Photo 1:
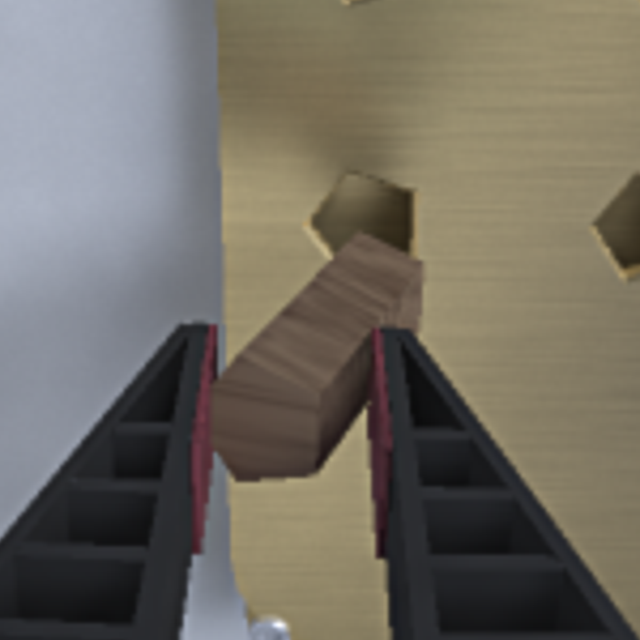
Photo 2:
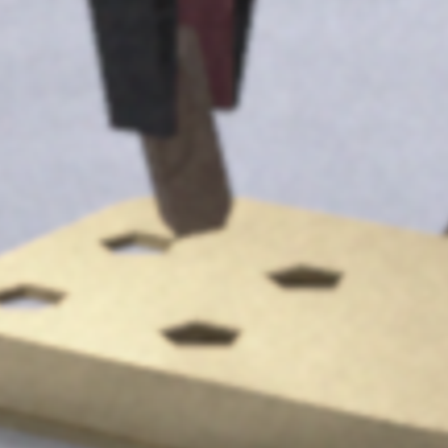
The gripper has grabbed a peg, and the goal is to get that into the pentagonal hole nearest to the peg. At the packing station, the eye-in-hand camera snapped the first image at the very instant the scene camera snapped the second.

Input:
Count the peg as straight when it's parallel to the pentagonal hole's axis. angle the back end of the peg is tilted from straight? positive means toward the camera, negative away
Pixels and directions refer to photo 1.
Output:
+5°

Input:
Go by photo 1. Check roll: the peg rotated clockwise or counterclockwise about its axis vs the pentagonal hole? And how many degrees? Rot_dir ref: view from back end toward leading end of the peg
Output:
1 degree clockwise

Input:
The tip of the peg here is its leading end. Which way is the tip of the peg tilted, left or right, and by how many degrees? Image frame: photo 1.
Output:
Right, 19 degrees

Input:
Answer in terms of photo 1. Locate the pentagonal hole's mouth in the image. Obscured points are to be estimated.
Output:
(366, 226)

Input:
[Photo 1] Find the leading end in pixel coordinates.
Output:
(374, 289)

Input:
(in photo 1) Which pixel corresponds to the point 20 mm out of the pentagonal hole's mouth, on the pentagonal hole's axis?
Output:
(373, 294)

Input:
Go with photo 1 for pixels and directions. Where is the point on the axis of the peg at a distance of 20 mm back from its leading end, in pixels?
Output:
(313, 361)

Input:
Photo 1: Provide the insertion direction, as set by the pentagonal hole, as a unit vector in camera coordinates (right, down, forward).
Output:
[0.09, -0.43, 0.90]

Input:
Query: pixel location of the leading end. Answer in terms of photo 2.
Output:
(198, 217)

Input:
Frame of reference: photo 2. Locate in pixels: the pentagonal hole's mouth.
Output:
(200, 334)

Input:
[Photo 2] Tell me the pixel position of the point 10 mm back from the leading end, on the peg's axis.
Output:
(186, 167)

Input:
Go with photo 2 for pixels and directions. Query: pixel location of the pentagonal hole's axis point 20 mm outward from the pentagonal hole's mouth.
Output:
(202, 221)

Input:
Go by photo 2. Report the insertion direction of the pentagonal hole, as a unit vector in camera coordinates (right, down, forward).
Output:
[-0.01, 0.93, 0.37]

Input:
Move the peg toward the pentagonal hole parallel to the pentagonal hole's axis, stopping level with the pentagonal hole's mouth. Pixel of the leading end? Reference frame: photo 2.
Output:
(196, 333)

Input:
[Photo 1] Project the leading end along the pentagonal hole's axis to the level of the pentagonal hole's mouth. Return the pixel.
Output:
(366, 220)

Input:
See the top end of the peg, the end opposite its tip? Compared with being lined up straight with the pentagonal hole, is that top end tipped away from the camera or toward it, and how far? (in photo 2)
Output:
Toward the camera, 16 degrees.

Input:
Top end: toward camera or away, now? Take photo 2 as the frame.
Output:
toward
